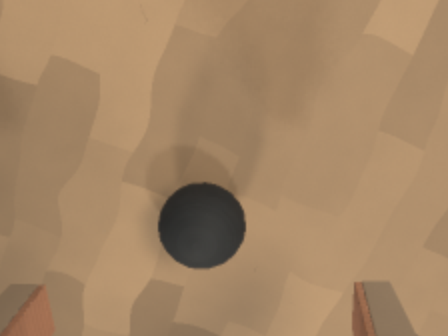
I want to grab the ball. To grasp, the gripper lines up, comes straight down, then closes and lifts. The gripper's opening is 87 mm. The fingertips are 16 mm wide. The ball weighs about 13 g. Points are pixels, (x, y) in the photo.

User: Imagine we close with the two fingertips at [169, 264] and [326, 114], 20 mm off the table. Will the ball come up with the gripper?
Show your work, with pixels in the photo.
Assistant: Way in: clear.
The fingers overlap it by 15 mm from their tips.
Width at the pads: 32 mm
Once gripped, the pads press on it about 10° from head-on.
Weight: about 13 g
Center of mass: [202, 225], 1 mm horizontally from the middle of where it's gripped
The pads can hold that.
Answer: Yes.
